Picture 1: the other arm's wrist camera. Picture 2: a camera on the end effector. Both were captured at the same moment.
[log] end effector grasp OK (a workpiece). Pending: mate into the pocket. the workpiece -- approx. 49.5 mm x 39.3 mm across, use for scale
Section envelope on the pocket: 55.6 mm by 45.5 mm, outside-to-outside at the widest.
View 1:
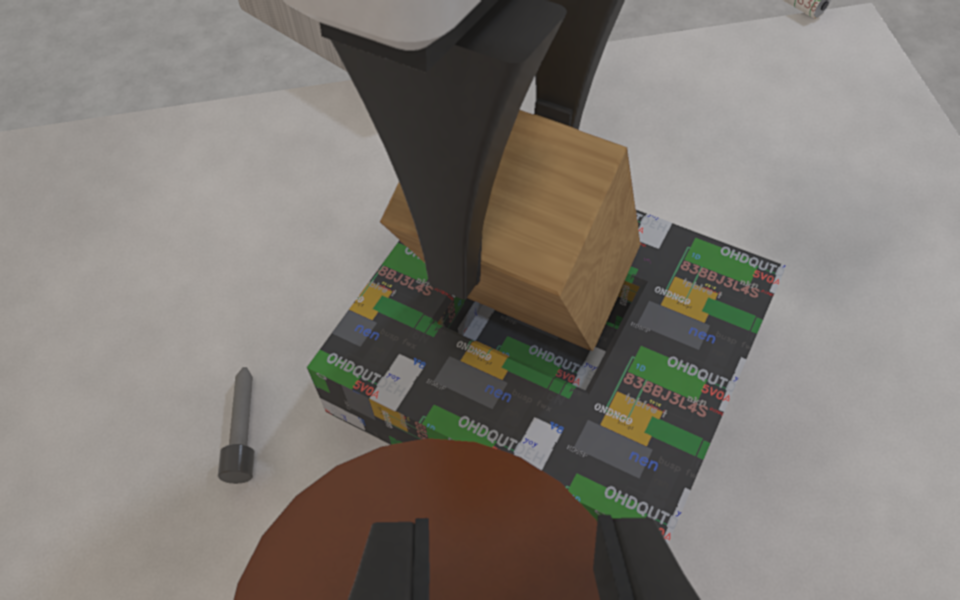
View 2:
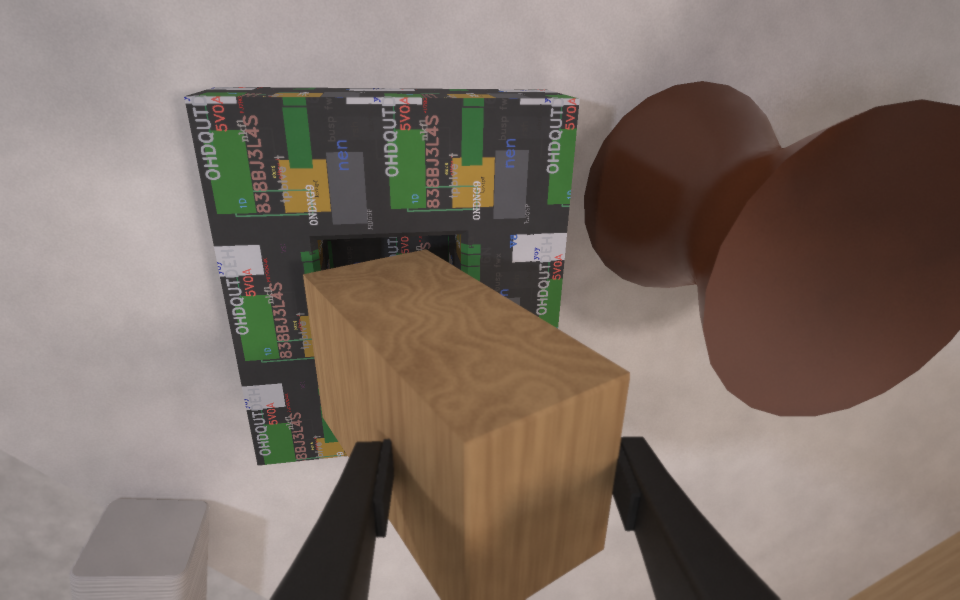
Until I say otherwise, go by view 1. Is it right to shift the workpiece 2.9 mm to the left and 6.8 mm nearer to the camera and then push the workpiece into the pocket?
Not yet. Swing the workpiece's rear end 9° to the right and 22° further from the camera, pivoting on its tip. Then make that move, and guide it straight in.
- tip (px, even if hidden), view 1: (549, 270)
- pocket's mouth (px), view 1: (539, 301)
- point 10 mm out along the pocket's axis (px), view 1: (540, 285)
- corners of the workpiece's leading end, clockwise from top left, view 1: (509, 196), (637, 245), (591, 348), (464, 294)
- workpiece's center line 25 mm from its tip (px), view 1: (538, 251)
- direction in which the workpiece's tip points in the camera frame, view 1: [0.22, 0.21, 0.95]
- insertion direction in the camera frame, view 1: [0.04, 0.55, 0.84]
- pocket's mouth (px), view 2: (395, 317)
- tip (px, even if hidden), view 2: (373, 332)
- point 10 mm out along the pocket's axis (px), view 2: (396, 331)
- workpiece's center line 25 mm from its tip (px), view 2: (408, 367)
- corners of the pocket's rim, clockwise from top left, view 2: (316, 242), (462, 236), (461, 380), (333, 391)
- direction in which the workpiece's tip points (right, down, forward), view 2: [-0.55, -0.36, 0.75]
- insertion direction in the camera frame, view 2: [-0.18, -0.42, 0.89]
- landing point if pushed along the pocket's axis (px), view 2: (372, 319)
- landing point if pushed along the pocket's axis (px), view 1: (548, 285)
